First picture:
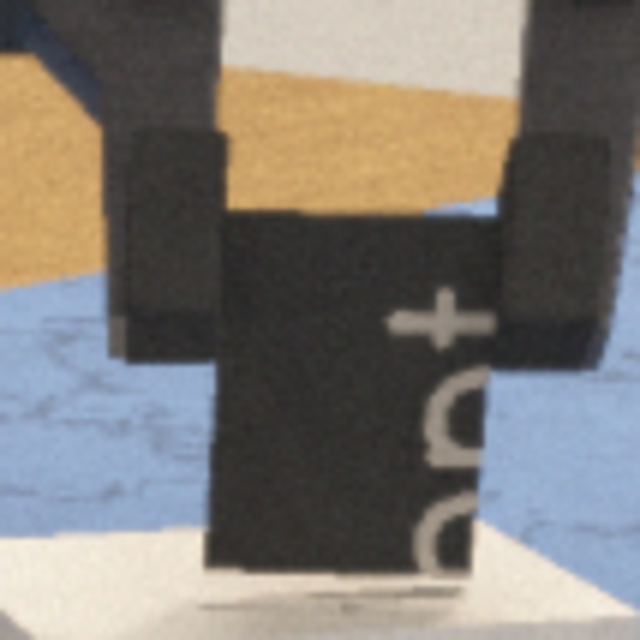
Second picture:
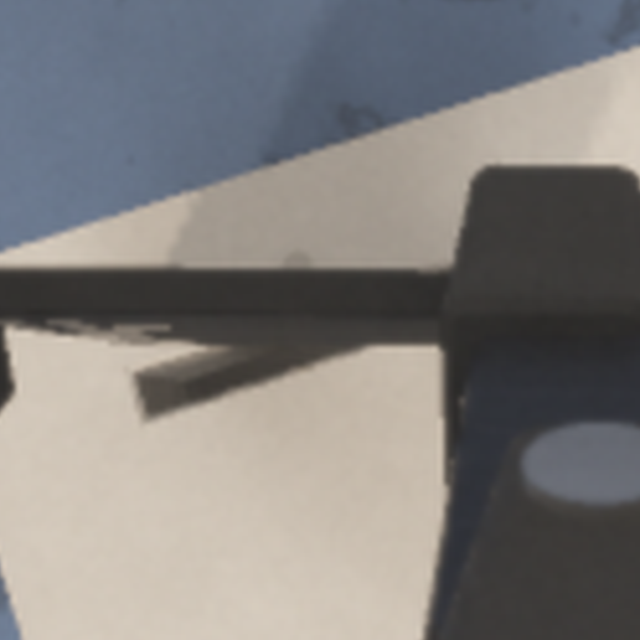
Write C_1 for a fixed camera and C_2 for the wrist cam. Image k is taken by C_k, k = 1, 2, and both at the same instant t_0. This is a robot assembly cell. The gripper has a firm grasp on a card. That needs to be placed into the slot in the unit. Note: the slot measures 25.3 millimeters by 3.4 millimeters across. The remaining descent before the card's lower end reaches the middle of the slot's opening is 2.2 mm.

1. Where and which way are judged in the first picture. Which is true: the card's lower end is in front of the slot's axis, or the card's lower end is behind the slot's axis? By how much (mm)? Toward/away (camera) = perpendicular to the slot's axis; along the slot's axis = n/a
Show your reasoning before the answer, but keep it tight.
Leading end at (335, 573), slot at (333, 597)
Gap along the axis ≈ 2.2 mm
Pushed straight in, it lands at (334, 597)
Its miss has a component of 0.1 px toward the viewer
Scale that way ≈ 2.65 px/mm
Offset = 0.1 / 2.65 = 0.0 mm
Final answer: 0.0 mm
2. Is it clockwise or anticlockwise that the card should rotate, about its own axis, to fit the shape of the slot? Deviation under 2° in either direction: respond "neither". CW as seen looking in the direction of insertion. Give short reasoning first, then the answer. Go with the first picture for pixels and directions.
Across its leading end, its midline runs from (202, 569) to (470, 578)
Matched to the slot, that would run from (209, 578) to (460, 569)
So it's rolled about 19° clockwise
Final answer: anticlockwise
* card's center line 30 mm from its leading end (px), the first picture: (362, 236)
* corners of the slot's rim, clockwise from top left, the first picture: (195, 601), (458, 586), (472, 594), (207, 609)
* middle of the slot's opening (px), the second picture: (320, 333)
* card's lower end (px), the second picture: (314, 330)
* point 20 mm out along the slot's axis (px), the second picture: (254, 300)
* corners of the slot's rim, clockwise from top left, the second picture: (130, 371), (490, 251), (506, 297), (146, 418)
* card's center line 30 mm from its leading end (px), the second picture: (189, 294)
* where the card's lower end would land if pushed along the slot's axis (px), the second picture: (320, 333)
